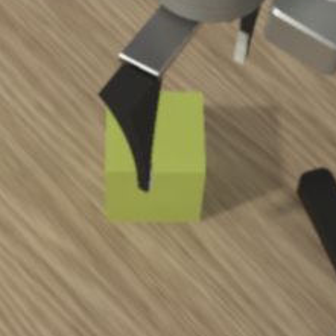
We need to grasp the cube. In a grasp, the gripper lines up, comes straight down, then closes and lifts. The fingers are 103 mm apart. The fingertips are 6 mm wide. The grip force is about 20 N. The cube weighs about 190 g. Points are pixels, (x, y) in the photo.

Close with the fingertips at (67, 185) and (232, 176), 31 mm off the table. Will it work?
Yes.
